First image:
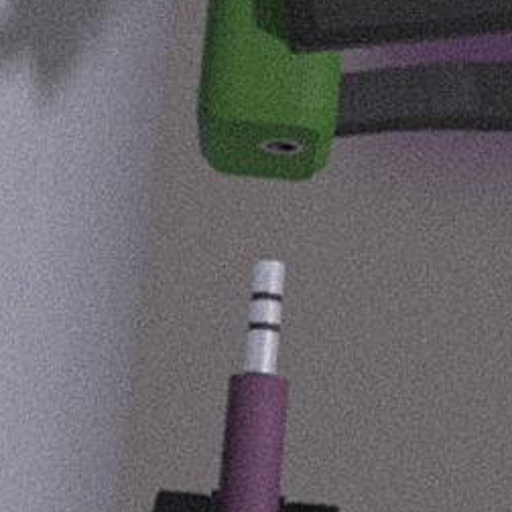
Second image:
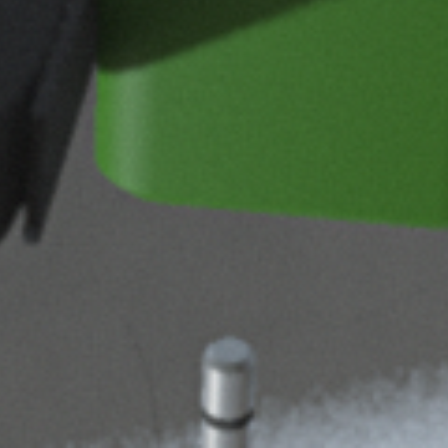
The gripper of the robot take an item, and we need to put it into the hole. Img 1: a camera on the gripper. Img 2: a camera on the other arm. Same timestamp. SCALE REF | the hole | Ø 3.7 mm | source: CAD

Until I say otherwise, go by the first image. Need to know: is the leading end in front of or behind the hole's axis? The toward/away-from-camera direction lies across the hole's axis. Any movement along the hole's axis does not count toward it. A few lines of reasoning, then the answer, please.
The first image: leading end at [270, 259], hole at [281, 146]
The second image: leading end at [230, 350], hole at [257, 171]
Let g be the gap along the axis, d the offset away from the first image's camera, and s the offset to the right in the first image
s ≈ 0.0 mm
In the first image it looks 13.2 mm out along the axis: 0.95 g + 0.3 d = 13.2
In the second image it looks -1.3 mm across the axis (right is positive): 1.0 d - 0.09 s = -1.3
Solving: g = 14.3 mm, d = -1.3 mm
Answer: in front
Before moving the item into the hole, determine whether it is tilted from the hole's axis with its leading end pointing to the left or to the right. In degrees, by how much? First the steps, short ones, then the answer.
Leading end at [270, 259]
20 mm back along its center line: [254, 430]
If it were straight, that would be at [254, 430]
The difference has a component of 0.0 px to the left
At about 8.85 px/mm, that's 0.0 / 8.85 = 0.0 mm
Its back end leans asin(0.0 / 20) = 0° that way
Answer: 0°
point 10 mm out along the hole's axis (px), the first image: [273, 226]
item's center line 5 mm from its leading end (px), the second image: [227, 411]
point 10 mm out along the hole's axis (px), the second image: [252, 299]
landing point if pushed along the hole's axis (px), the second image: [237, 169]
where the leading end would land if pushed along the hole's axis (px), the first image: [281, 143]
